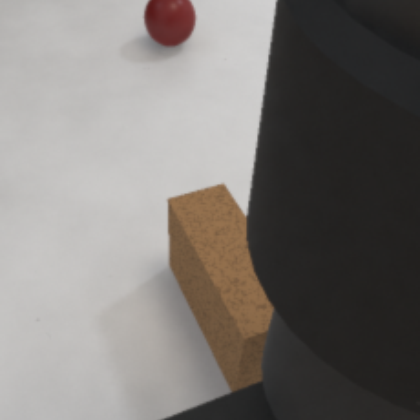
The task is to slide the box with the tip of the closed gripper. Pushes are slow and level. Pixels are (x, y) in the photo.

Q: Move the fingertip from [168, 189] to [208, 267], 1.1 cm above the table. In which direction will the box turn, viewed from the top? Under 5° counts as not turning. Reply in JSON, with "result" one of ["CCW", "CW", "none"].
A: {"result": "none"}
